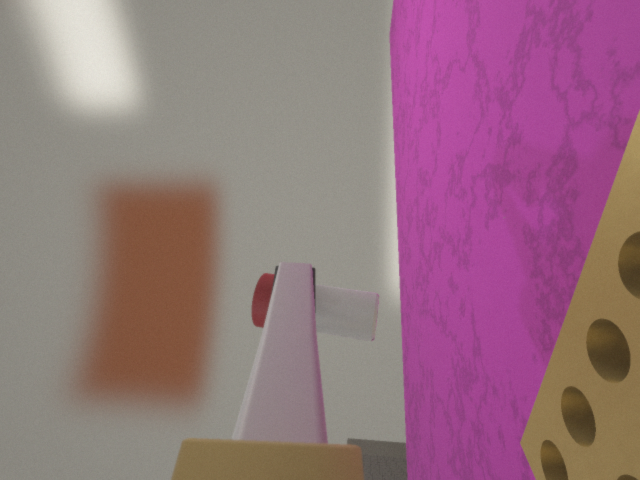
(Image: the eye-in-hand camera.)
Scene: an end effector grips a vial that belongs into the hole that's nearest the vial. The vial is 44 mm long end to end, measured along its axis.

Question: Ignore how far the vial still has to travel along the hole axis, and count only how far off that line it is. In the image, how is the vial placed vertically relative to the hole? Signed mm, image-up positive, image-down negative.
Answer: +7.4 mm
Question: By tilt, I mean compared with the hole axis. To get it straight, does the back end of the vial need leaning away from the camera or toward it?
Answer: Toward the camera
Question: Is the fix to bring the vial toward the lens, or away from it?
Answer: Toward the lens, 7.3 mm.
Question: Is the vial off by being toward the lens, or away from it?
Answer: Away from the lens, 7.3 mm.
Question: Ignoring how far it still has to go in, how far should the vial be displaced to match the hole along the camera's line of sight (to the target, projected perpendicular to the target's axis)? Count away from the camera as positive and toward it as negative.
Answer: -7.3 mm
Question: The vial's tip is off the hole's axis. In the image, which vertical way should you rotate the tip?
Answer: Up
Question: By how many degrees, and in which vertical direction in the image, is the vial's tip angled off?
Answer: 7° down
